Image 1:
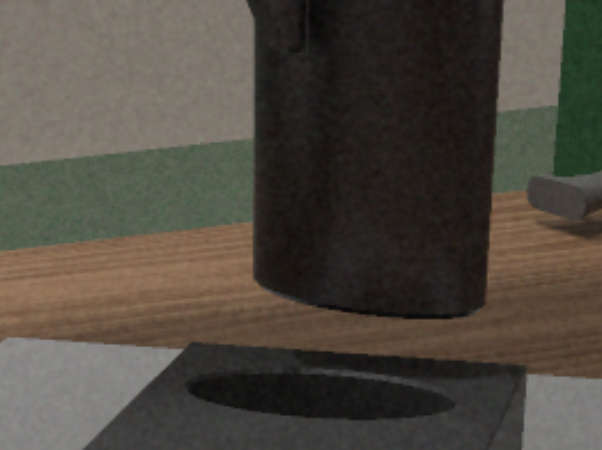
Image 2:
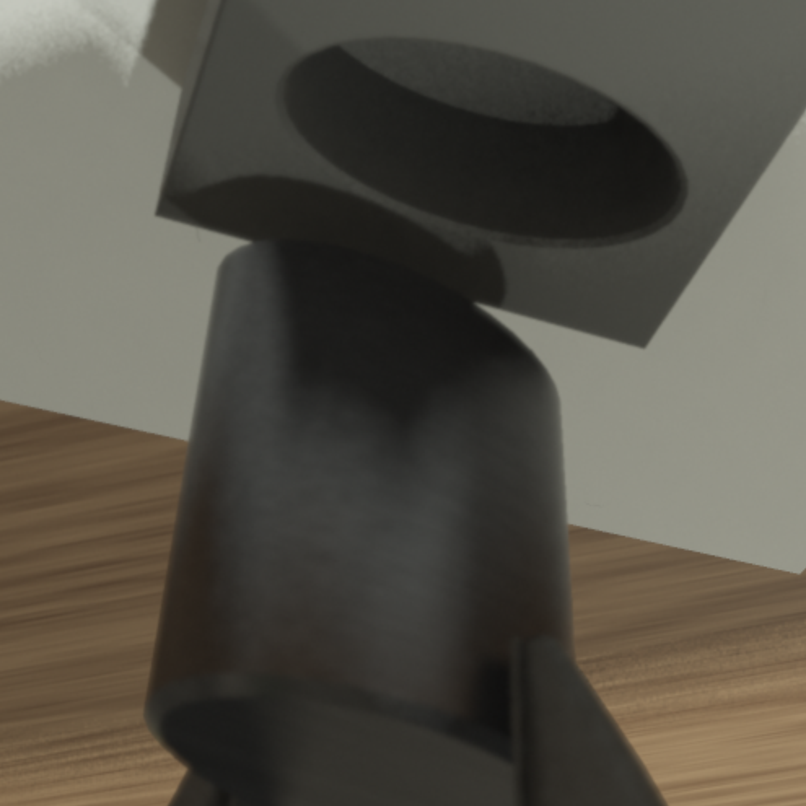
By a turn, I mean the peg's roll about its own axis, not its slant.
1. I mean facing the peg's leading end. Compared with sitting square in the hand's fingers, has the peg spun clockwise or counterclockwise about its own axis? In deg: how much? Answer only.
clockwise, 25°
